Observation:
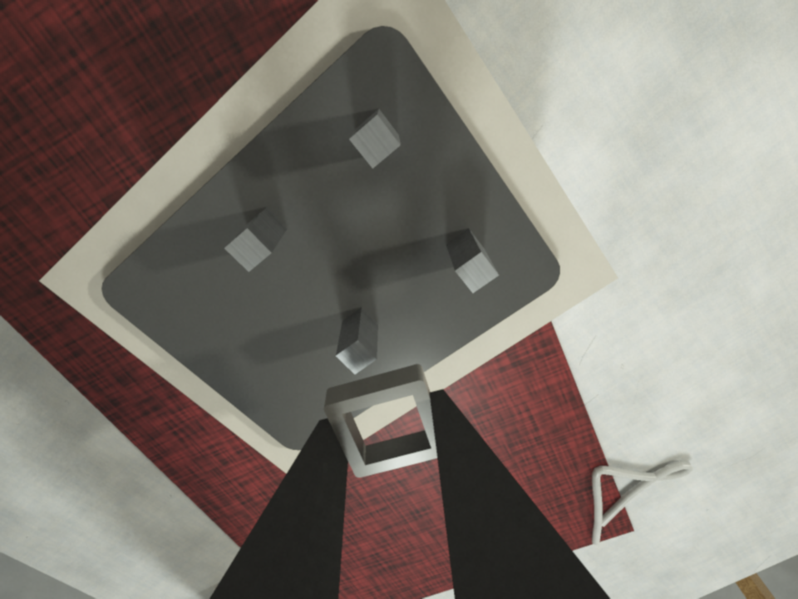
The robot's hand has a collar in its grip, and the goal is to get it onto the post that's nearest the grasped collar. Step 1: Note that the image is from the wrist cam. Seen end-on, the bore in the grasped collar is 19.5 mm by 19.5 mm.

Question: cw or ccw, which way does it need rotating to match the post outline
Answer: ccw
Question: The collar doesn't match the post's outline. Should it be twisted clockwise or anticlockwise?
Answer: anticlockwise
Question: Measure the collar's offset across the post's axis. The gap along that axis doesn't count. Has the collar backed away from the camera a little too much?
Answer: Yes
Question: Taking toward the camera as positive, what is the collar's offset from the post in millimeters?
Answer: -6.4 mm
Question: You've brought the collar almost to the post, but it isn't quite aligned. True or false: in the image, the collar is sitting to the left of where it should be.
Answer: False
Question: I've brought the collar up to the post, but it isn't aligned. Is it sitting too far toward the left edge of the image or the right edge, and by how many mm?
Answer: The right edge, 10.2 mm
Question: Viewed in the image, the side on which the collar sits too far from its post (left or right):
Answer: Right
